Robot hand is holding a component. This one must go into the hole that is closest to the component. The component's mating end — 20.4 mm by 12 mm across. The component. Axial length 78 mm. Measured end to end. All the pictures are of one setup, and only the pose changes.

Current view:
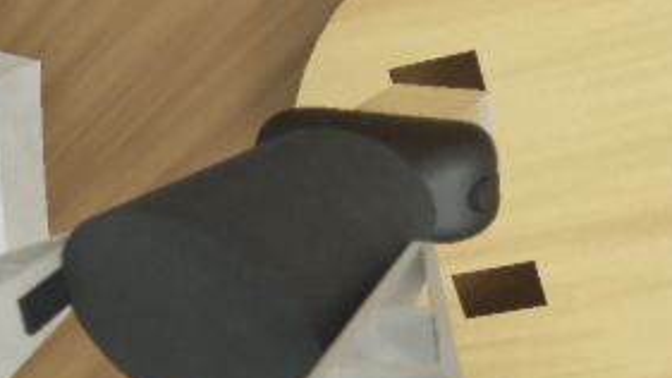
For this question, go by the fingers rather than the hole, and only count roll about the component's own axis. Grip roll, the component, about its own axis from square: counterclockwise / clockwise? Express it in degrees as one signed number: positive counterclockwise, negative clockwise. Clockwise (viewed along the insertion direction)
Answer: +0.4
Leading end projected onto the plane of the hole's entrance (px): (469, 82)

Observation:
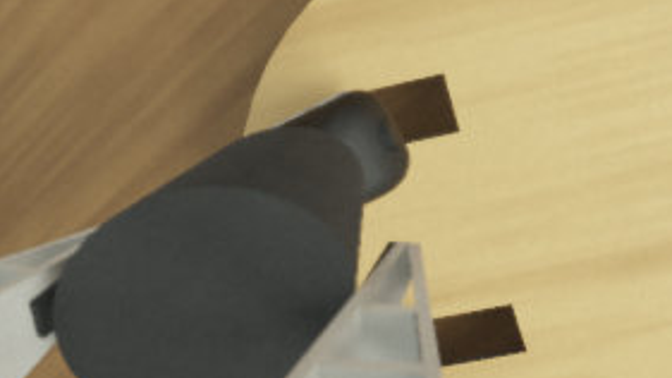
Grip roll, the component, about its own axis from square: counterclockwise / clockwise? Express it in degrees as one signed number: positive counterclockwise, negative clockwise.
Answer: +24.6
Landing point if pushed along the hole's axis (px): (322, 133)

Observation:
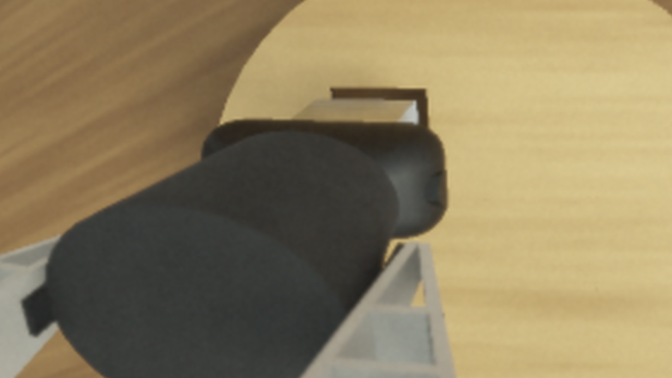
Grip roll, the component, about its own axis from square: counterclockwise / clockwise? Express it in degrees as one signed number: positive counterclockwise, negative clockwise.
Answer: 0.0
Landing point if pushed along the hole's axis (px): (379, 116)

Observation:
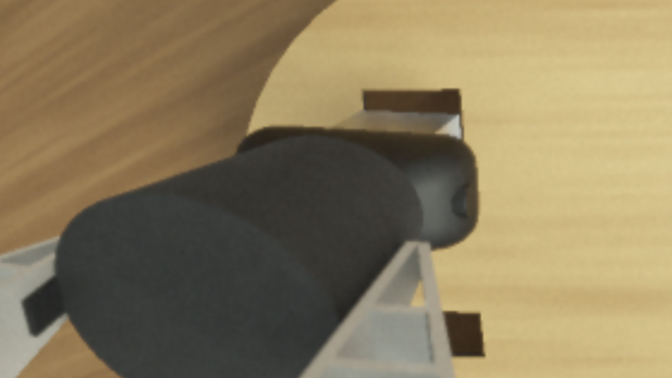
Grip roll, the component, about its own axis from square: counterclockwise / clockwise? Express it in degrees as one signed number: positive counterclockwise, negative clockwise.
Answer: +0.1
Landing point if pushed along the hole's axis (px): (421, 128)

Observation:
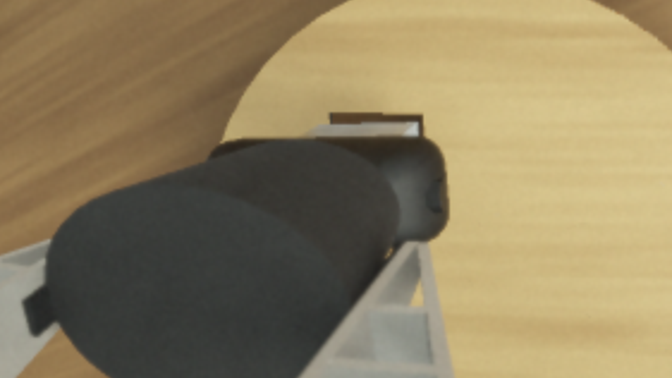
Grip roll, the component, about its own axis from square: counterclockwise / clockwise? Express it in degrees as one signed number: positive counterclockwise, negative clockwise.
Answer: +2.6
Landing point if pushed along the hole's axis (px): (385, 141)

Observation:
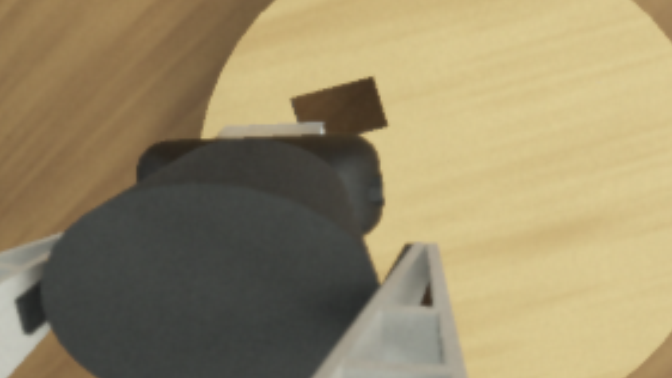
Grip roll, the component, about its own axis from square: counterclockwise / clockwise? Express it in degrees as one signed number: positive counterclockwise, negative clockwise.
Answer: +0.7
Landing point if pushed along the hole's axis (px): (305, 120)
